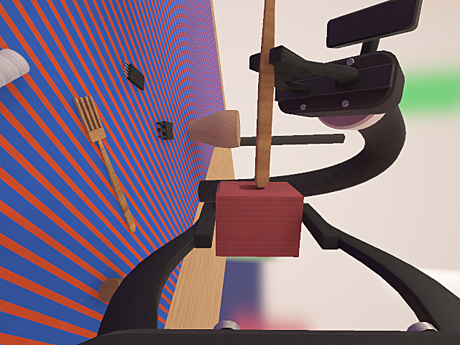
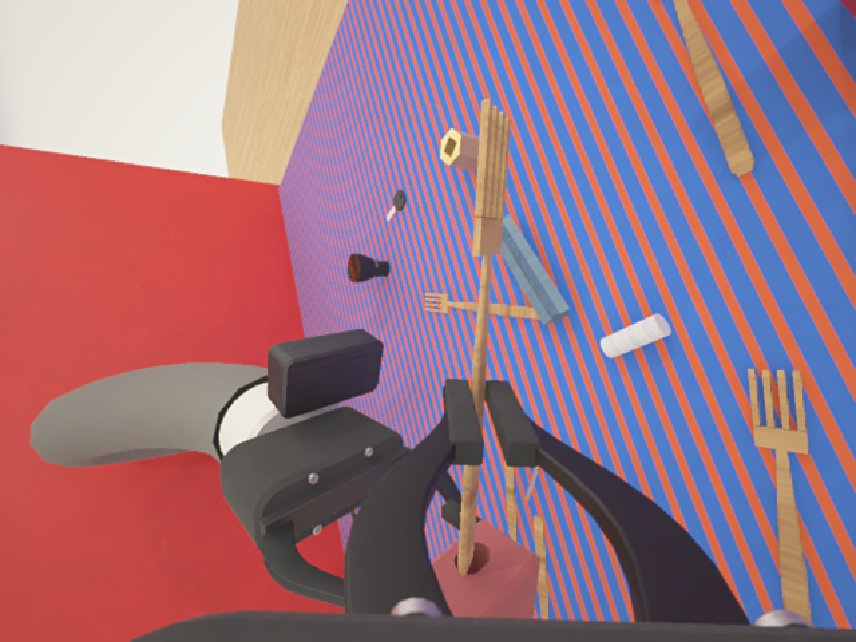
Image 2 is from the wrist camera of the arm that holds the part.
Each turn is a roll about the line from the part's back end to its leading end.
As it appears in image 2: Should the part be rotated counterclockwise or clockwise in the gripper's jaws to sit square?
Counterclockwise

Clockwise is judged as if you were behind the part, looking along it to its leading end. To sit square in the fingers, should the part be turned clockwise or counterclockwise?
Counterclockwise

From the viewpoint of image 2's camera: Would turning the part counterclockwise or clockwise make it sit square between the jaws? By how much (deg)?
Counterclockwise, 28 degrees
